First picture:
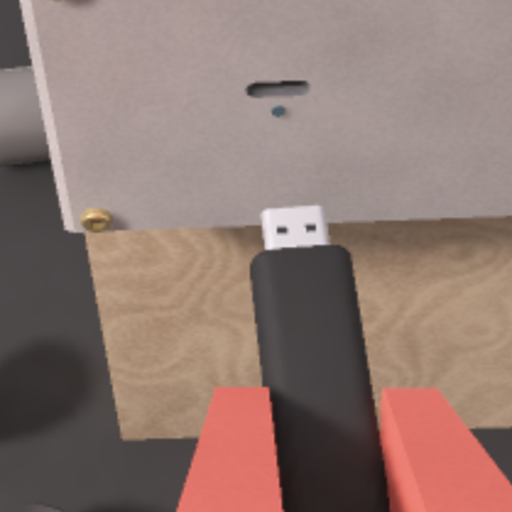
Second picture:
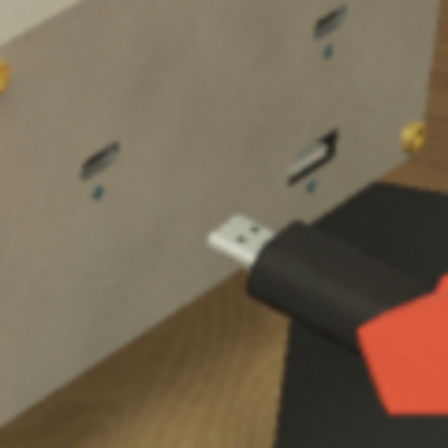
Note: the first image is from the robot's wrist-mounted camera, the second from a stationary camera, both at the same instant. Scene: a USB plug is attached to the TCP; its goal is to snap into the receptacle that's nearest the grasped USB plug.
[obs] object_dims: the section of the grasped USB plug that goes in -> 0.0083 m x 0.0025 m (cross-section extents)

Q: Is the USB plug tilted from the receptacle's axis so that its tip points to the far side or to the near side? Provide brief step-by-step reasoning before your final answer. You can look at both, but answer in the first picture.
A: Tip at (292, 210)
30 mm back along its center line: (324, 437)
If it were straight, that would be at (308, 421)
The difference has a component of 20.0 px to the far side
At about 4.09 px/mm, that's 20.0 / 4.09 = 4.9 mm
Its back end leans asin(4.9 / 30) = 9° that way, so its tip points to the near side
Answer: Near side
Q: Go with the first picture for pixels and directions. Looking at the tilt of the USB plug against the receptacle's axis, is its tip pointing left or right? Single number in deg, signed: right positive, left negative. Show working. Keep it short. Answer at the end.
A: Tip at (292, 210)
30 mm back along its center line: (324, 437)
If it were straight, that would be at (308, 421)
The difference has a component of 14.5 px right
At about 8.65 px/mm, that's 14.5 / 8.65 = 1.7 mm
Its back end leans asin(1.7 / 30) = 3° that way, so its tip points left
Answer: -3
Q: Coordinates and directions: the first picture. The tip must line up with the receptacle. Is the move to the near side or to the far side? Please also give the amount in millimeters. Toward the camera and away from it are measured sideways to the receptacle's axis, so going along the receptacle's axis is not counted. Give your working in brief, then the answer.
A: The first picture: tip at (292, 210), receptacle at (278, 89)
The second picture: tip at (222, 230), receptacle at (99, 161)
Let g be the gap along the axis, d the offset away from the first picture's camera, and s the offset to the right in the first picture
s ≈ 0.7 mm
In the first picture it looks 15.7 mm out along the axis: 0.75 g + 0.66 d = 15.7
In the second picture it looks 2.4 mm across the axis (down is positive): 0.83 d - 0.56 s = 2.4
Solving: g = 18.0 mm, d = 3.4 mm
Answer: 3.4 mm to the near side
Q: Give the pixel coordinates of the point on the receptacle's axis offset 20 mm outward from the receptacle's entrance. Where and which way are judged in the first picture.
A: (286, 208)
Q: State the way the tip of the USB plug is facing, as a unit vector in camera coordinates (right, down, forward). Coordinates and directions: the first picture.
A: [-0.08, -0.84, 0.53]
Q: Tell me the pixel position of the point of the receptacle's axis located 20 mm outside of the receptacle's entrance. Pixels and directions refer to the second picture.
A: (235, 215)
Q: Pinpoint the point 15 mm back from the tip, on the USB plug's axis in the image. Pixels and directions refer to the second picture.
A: (327, 286)
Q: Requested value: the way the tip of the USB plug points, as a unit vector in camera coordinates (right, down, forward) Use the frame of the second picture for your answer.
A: [-0.77, -0.41, 0.48]
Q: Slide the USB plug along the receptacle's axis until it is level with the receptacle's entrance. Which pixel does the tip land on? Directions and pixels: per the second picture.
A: (101, 182)
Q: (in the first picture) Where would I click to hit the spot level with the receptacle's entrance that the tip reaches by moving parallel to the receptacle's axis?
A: (284, 104)
